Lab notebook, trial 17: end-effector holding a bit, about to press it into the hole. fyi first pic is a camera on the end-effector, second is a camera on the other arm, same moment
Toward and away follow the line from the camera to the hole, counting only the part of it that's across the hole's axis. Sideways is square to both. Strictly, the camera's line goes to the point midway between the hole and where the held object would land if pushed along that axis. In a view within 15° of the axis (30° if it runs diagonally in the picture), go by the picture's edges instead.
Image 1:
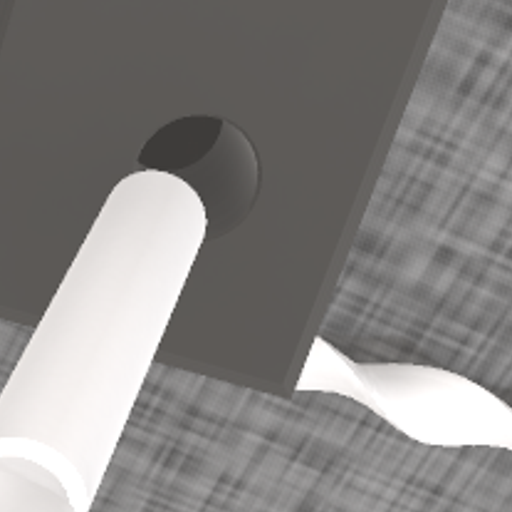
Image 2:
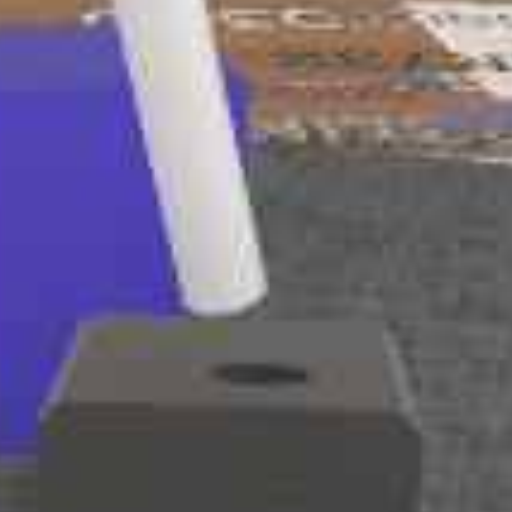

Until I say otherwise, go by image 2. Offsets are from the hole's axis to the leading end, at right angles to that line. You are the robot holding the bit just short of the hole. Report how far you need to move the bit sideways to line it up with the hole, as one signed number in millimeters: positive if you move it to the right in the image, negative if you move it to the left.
+3.9 mm
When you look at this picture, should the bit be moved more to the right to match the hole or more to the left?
right
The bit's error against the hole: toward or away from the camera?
Toward
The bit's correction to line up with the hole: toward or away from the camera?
Away
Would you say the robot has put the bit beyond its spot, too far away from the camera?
No
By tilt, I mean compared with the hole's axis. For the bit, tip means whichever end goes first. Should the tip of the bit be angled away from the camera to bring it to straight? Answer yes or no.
no
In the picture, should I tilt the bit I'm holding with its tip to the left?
Yes
